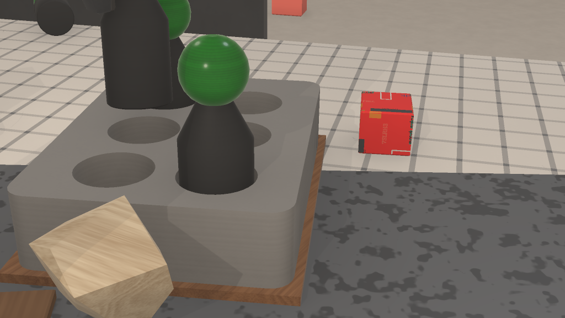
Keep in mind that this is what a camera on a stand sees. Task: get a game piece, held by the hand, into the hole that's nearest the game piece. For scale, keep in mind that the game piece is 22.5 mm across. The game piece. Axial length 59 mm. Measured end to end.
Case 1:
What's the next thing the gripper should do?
Swing the game piece's top 7 deg nearer to the camera, pivoting on its bottom. Shift the game piece 6 mm nearer to the camera. Then push it straight in.
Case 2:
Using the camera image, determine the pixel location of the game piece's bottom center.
(140, 102)
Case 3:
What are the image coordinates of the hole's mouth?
(144, 129)
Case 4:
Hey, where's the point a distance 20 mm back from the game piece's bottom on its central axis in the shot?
(136, 44)
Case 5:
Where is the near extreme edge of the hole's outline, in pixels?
(145, 143)
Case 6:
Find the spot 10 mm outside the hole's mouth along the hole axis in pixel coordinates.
(142, 102)
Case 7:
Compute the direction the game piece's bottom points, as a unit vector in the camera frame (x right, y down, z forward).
[0.01, 0.95, 0.30]
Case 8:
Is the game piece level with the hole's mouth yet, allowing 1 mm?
no
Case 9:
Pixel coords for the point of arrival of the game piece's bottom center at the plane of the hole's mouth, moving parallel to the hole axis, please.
(141, 122)
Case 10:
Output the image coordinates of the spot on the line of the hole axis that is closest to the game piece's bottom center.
(142, 108)
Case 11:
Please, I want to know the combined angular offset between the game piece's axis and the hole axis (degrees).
7
